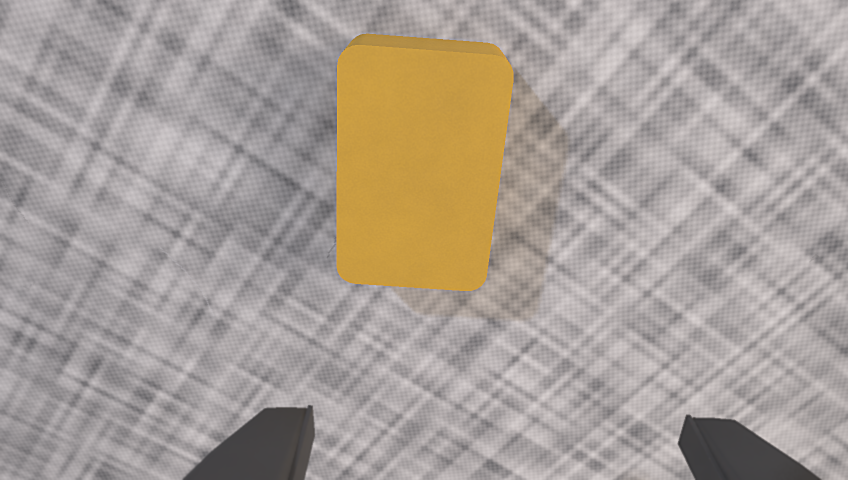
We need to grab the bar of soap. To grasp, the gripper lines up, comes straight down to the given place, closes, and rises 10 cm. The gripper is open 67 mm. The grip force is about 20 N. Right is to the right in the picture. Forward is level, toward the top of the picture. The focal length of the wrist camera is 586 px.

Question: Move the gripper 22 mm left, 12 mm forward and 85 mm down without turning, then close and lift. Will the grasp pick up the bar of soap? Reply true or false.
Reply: false
